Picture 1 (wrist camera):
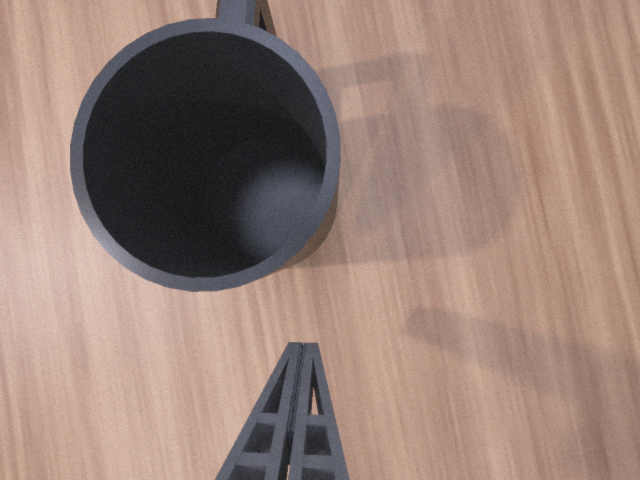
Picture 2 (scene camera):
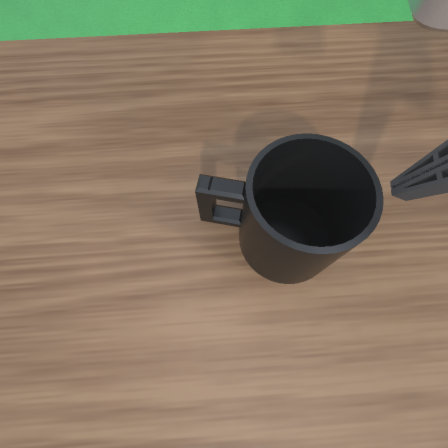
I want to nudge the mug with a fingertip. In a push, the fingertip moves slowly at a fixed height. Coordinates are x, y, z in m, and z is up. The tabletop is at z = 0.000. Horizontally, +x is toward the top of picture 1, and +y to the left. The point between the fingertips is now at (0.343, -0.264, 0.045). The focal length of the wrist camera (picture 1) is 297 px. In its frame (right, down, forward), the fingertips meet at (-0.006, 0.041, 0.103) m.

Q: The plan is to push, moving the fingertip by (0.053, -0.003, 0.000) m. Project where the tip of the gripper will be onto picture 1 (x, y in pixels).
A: (313, 204)

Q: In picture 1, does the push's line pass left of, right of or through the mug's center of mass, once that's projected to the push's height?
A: Right of it

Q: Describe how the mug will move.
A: It slides, and turns counterclockwise by about 20° (seen from above).

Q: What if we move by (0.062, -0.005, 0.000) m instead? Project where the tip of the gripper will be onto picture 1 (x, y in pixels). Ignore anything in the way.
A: (316, 180)

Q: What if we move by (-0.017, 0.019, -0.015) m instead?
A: (261, 385)

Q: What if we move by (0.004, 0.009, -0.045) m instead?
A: (295, 315)
